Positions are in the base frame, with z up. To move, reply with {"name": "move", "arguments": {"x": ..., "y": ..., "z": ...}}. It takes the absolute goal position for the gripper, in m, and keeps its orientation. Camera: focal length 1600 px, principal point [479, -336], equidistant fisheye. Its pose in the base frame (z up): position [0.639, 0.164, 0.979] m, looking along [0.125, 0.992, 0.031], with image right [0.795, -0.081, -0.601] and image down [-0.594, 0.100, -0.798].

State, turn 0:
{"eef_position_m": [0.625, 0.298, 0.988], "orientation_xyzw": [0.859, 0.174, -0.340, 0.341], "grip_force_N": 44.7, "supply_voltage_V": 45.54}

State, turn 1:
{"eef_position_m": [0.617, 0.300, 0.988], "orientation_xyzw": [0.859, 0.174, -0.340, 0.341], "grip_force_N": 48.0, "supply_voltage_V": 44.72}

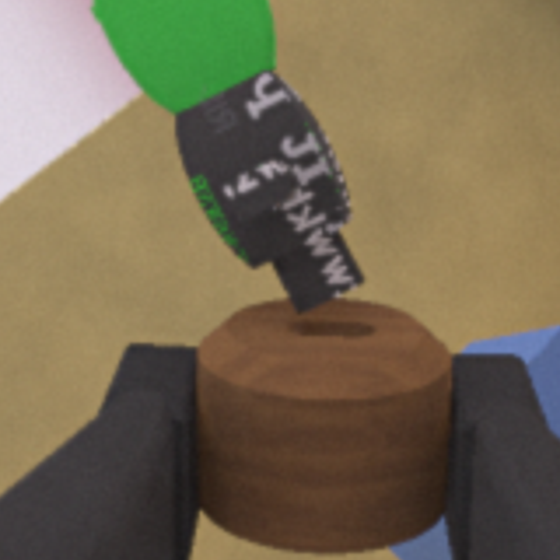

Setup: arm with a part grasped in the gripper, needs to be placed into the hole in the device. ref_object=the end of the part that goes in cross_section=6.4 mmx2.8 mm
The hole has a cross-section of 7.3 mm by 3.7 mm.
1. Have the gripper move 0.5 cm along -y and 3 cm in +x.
{"name": "move", "arguments": {"x": 0.647, "y": 0.295, "z": 0.988}}
